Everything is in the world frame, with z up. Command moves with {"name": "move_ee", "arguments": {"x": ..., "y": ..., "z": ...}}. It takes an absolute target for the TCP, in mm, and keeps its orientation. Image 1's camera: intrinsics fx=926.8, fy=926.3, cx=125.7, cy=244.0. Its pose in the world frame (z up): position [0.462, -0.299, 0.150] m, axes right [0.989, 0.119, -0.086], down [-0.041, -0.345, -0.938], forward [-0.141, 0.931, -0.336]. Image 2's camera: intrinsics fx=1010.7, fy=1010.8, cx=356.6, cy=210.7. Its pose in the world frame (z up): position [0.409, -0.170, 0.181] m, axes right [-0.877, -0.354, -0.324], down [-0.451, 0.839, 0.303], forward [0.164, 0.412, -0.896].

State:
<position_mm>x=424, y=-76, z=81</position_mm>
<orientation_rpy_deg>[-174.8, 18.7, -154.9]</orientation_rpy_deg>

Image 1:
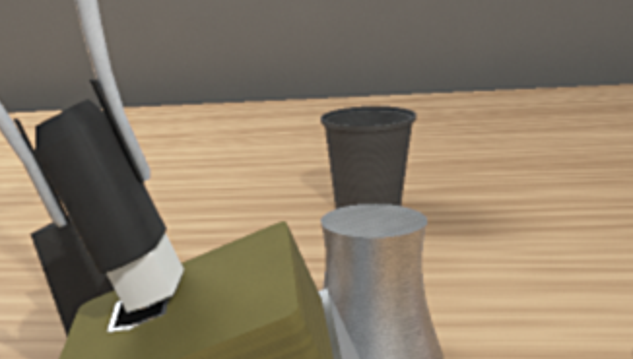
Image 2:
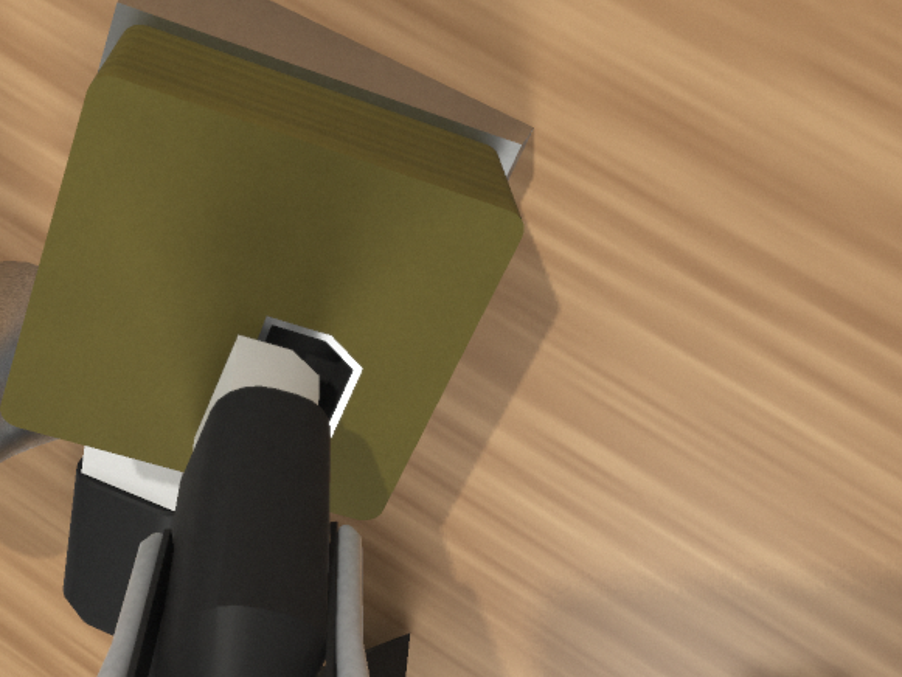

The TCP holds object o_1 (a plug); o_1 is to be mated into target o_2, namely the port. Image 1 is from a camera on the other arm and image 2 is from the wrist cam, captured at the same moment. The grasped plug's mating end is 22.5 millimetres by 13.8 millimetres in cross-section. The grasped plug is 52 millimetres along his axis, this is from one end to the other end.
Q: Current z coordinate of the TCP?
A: 81 mm

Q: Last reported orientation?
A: [-174.8, 18.7, -154.9]

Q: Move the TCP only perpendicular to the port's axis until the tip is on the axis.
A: {"name": "move_ee", "arguments": {"x": 419, "y": -77, "z": 79}}
